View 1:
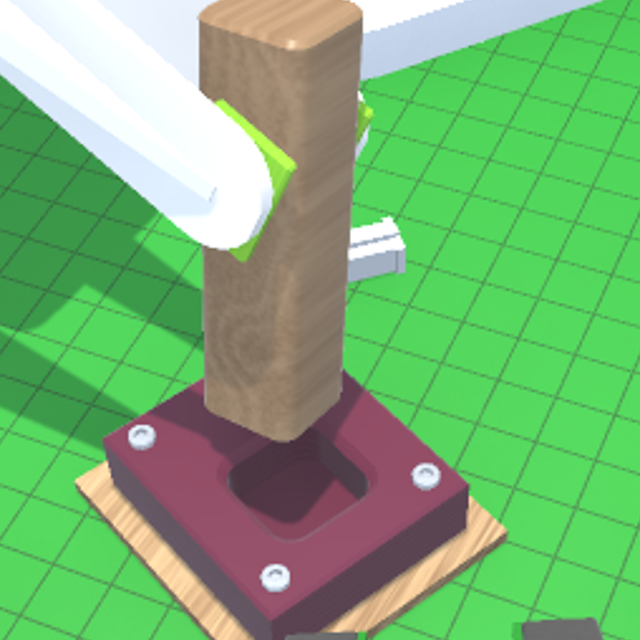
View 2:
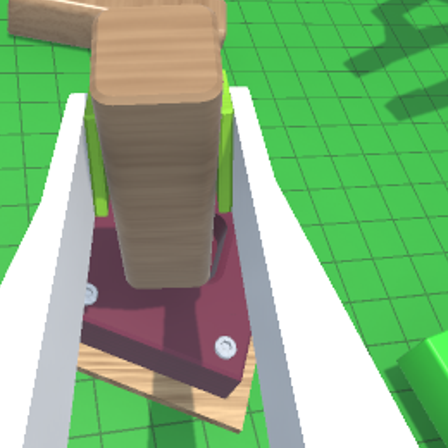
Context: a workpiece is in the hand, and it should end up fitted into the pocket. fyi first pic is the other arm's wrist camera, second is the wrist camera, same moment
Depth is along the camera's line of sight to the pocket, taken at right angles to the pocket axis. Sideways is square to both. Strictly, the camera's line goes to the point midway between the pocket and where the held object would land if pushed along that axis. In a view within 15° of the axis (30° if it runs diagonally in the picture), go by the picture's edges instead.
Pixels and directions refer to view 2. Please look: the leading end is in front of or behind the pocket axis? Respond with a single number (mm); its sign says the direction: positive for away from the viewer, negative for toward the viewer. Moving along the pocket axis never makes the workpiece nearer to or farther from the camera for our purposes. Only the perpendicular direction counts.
-11.0
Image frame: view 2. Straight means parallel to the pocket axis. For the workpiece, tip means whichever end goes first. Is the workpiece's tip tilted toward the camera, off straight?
No.
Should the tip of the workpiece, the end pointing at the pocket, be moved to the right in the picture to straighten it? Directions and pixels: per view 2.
No
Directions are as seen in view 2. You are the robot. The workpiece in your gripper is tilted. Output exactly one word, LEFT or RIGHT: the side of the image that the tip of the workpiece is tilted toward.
RIGHT
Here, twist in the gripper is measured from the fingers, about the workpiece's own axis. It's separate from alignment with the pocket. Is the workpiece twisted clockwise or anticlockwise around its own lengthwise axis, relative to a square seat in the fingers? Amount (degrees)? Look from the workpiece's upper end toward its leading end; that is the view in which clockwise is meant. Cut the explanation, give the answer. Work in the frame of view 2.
0°
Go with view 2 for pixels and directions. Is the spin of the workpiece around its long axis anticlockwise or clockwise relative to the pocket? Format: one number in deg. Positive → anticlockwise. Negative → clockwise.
18
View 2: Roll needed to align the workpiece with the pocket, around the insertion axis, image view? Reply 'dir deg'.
cw 18
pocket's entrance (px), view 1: [297, 475]
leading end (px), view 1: [273, 403]
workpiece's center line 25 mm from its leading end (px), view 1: [275, 281]
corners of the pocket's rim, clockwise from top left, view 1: [216, 470], [306, 413], [378, 481], [286, 542]
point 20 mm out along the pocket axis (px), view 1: [290, 402]
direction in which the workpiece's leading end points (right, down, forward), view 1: [-0.05, 0.73, 0.68]
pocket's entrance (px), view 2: [185, 233]
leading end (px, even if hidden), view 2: [166, 249]
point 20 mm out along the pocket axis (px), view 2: [205, 191]
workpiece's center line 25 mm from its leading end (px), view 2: [163, 197]
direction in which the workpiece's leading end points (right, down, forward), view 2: [0.05, 0.58, 0.81]
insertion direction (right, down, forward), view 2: [-0.18, 0.62, 0.77]
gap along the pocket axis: 7.6 mm
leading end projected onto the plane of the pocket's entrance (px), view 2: [160, 264]
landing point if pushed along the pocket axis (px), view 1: [275, 430]
